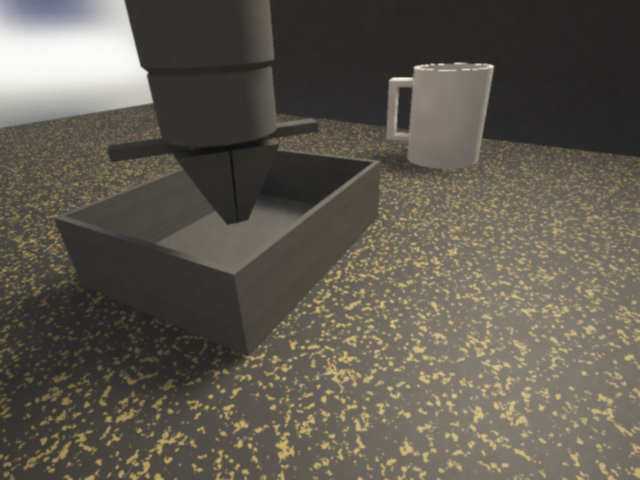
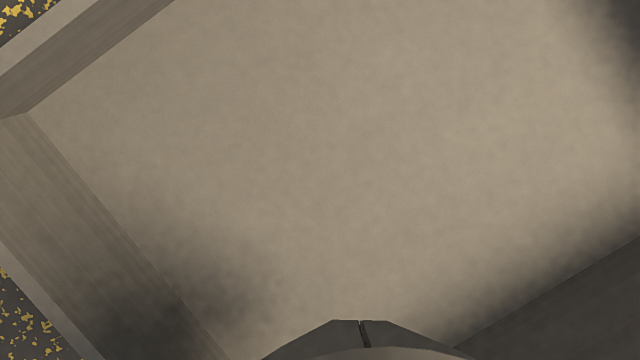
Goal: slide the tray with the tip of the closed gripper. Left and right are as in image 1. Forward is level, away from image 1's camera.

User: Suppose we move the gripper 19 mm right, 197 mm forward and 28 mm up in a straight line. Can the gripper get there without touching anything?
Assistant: Yes
